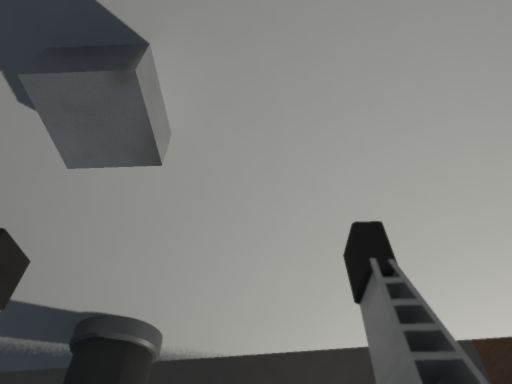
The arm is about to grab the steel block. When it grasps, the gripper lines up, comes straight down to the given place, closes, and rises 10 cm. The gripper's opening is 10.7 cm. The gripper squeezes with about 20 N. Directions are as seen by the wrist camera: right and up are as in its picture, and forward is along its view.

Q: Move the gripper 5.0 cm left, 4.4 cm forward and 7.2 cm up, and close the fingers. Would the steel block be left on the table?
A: No
